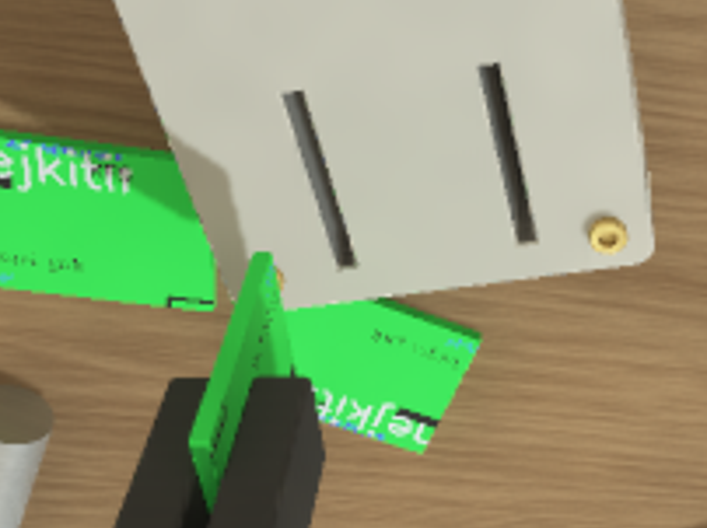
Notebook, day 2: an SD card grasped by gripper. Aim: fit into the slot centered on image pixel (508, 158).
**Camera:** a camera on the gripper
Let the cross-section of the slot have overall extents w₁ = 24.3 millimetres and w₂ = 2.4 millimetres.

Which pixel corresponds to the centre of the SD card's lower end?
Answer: (279, 331)

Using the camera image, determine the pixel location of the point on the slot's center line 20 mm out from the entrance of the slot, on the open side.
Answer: (500, 251)

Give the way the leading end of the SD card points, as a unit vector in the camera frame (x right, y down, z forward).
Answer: [-0.01, -0.64, 0.77]

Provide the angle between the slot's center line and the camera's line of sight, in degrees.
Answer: 30°

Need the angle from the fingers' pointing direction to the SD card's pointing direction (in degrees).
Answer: 3°

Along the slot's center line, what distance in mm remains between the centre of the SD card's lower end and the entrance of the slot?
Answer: 8.7 mm

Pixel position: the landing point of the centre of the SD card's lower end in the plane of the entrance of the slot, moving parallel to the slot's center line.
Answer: (291, 290)

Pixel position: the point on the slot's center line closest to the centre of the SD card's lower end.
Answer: (504, 196)

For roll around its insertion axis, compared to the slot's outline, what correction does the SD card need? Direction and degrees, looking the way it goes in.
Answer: Counterclockwise 8°

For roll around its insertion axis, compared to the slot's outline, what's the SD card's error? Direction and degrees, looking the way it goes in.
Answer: Clockwise 8°

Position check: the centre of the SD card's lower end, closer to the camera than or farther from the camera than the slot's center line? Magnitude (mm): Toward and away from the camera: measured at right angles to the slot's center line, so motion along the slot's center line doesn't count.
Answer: farther, 25.4 mm

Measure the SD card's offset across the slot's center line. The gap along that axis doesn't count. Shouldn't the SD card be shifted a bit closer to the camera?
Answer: Yes

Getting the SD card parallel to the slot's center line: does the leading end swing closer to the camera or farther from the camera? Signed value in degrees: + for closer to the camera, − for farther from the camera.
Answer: -3
